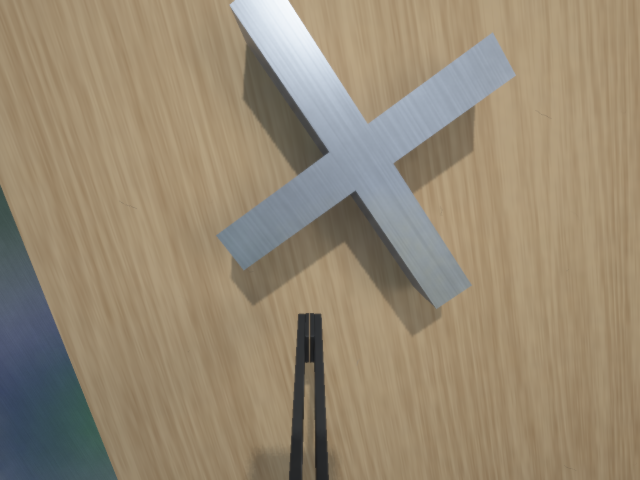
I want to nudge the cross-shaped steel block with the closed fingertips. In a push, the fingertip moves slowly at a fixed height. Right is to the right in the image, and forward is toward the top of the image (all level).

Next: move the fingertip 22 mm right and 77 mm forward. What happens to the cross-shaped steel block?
It slides along with almost no turn.

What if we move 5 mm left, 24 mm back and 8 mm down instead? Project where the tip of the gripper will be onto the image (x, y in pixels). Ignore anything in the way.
[299, 365]

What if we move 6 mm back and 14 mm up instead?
[309, 354]

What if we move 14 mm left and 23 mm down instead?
[283, 306]

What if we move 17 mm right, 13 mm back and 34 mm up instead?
[359, 405]
